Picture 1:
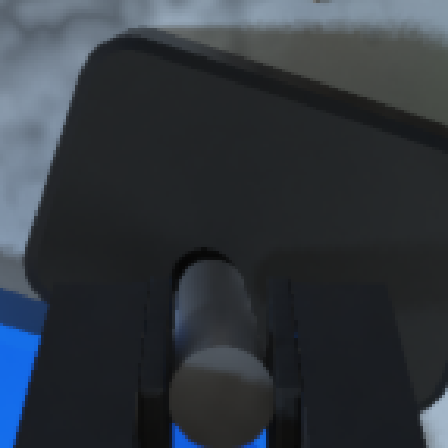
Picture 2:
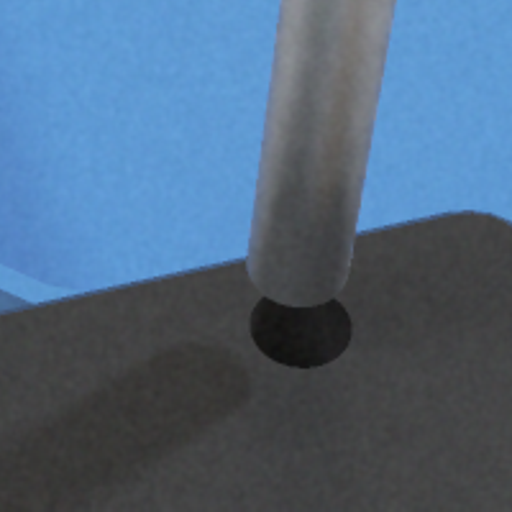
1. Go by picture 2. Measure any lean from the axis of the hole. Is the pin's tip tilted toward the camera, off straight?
No.
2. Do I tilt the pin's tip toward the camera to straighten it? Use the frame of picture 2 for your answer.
Yes.
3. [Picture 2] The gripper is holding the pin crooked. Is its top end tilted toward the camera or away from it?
toward
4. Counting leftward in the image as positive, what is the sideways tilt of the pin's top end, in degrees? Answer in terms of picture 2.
-2°
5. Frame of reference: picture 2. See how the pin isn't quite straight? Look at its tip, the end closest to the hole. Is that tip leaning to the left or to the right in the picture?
Left
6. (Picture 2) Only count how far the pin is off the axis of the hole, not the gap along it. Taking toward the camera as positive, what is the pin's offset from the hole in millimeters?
0.8 mm
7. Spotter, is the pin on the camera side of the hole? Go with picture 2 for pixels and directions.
Yes
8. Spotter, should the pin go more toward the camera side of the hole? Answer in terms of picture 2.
No
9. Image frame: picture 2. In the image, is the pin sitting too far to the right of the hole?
No
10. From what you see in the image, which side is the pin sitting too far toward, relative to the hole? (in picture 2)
The left
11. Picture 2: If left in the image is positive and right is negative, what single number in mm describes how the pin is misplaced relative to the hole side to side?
+0.7 mm
